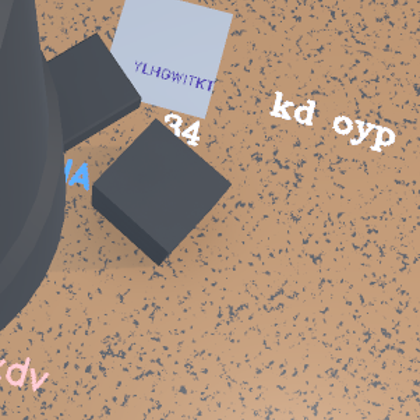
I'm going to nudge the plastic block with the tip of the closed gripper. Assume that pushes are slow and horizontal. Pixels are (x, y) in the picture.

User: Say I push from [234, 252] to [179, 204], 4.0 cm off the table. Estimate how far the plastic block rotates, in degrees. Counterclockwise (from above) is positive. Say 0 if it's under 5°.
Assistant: 0
